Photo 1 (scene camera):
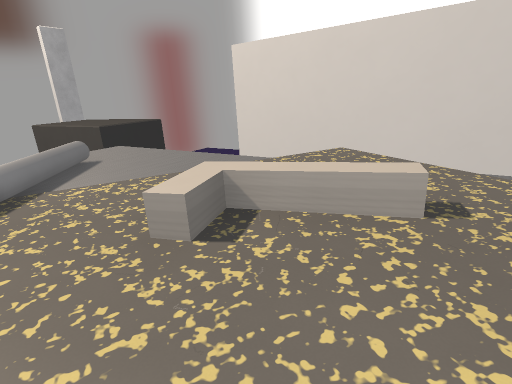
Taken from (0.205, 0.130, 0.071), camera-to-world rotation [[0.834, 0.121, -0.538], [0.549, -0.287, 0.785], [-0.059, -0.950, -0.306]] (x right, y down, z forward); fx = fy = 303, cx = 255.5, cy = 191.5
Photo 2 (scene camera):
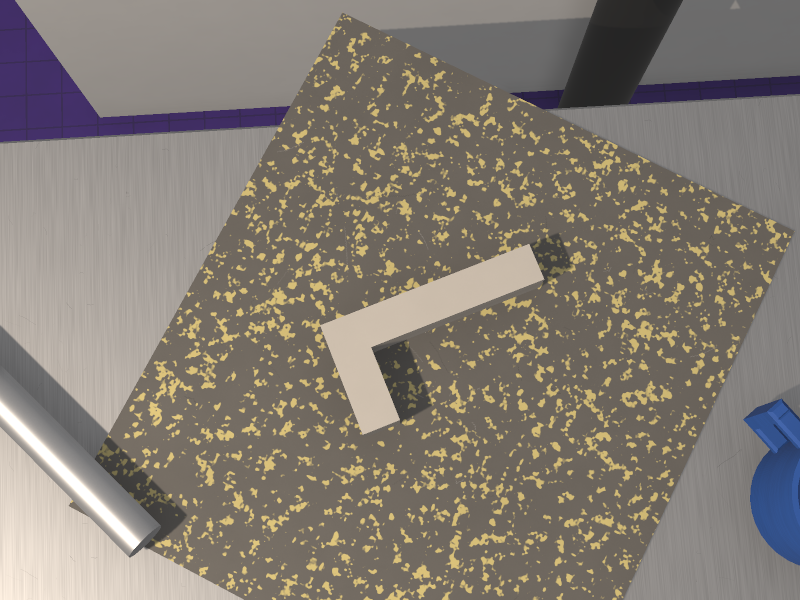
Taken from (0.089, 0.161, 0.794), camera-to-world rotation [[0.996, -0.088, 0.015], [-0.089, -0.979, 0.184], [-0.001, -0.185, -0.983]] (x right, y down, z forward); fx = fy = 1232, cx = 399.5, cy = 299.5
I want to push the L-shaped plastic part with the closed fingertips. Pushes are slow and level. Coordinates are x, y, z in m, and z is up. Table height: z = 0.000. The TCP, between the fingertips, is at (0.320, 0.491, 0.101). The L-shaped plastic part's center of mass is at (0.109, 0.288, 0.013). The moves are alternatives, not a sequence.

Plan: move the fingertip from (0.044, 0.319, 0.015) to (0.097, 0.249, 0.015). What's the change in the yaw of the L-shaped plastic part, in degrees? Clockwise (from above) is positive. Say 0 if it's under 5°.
-39

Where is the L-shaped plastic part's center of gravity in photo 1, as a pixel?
(272, 189)

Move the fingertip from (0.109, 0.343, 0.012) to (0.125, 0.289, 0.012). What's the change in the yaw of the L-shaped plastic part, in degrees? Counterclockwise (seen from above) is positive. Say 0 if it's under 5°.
-21

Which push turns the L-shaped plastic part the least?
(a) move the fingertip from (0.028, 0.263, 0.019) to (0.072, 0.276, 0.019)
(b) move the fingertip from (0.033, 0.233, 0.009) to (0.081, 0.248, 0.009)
(a)
